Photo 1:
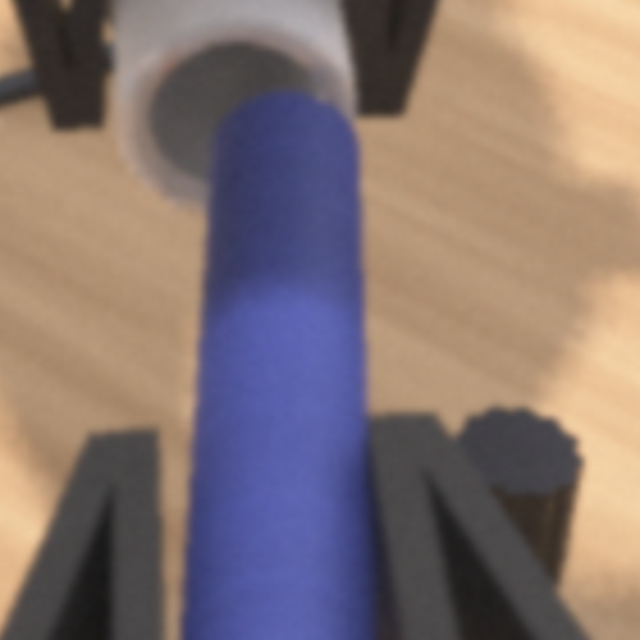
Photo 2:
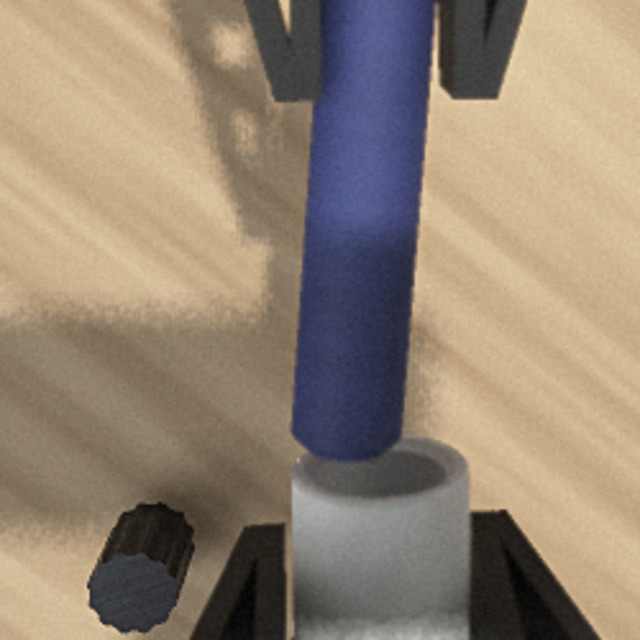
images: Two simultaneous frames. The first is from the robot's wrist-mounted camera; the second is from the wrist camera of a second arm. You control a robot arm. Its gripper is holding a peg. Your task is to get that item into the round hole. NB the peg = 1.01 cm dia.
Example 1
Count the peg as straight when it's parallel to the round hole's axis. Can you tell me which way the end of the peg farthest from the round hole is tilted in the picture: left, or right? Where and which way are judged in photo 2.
Right
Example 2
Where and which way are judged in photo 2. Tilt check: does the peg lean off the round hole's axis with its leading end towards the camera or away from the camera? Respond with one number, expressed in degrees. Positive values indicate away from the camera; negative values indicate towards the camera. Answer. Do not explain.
0
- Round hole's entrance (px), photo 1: (236, 123)
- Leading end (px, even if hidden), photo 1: (285, 141)
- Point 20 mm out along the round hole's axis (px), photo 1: (253, 319)
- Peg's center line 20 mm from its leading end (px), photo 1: (282, 342)
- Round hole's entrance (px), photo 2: (381, 465)
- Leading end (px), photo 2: (345, 446)
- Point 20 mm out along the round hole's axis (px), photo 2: (379, 253)
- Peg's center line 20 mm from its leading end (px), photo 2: (361, 233)
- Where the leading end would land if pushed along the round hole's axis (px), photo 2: (345, 465)
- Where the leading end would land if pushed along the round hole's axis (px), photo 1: (284, 125)
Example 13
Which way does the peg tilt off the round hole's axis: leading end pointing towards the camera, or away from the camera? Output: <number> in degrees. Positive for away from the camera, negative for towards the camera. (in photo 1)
0
